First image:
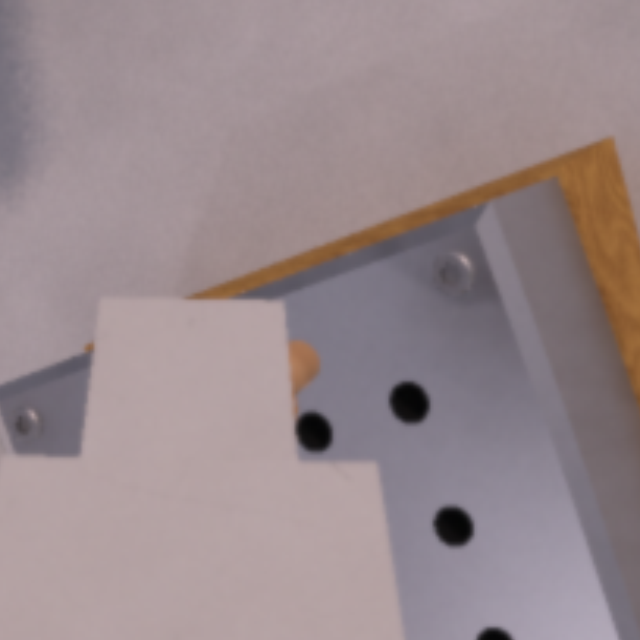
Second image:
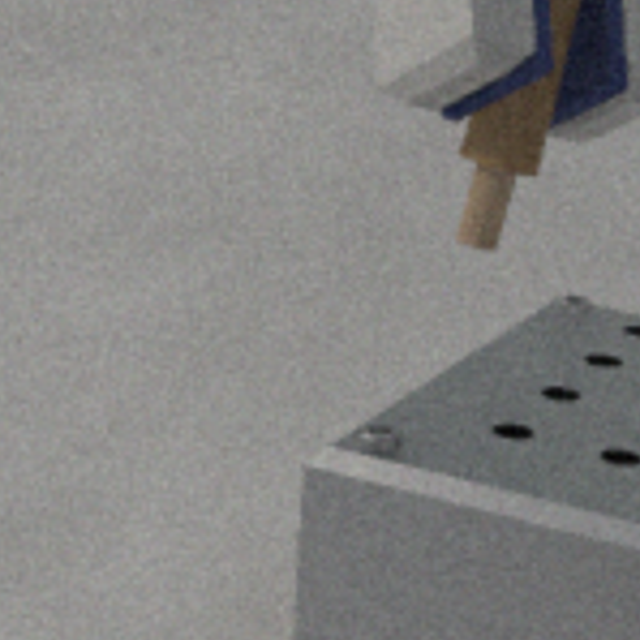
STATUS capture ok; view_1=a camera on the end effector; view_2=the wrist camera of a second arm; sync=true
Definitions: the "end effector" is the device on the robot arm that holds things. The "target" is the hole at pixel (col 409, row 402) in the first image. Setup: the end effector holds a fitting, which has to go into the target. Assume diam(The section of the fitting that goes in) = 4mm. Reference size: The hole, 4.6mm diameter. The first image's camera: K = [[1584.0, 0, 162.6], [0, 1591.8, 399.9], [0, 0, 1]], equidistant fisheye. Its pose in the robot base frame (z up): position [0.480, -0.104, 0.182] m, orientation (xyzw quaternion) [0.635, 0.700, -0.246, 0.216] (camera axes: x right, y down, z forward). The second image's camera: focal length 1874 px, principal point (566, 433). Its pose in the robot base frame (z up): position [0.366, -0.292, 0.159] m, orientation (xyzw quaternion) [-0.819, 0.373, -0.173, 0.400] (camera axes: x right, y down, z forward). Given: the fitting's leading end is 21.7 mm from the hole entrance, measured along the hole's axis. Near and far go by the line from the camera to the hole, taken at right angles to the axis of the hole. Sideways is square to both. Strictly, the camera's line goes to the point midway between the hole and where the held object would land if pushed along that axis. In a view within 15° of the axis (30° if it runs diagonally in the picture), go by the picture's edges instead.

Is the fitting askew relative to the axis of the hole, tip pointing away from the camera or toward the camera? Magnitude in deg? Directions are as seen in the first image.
Can't tell exactly from this view: probably between 25.0° toward and 3.0° away. A closer look or another angle would help.
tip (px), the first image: (301, 359)
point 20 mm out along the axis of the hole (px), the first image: (323, 455)
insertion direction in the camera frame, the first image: [0.53, -0.24, 0.81]
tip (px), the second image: (475, 245)
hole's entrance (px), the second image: (512, 431)
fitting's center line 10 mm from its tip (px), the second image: (503, 144)
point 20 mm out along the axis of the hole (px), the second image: (531, 246)
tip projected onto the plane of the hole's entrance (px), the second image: (457, 453)
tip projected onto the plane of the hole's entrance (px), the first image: (397, 313)

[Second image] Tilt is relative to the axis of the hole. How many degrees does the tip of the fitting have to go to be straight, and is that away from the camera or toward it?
7.3°, away from the camera

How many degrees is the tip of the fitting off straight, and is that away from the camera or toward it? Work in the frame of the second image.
7.3°, toward the camera
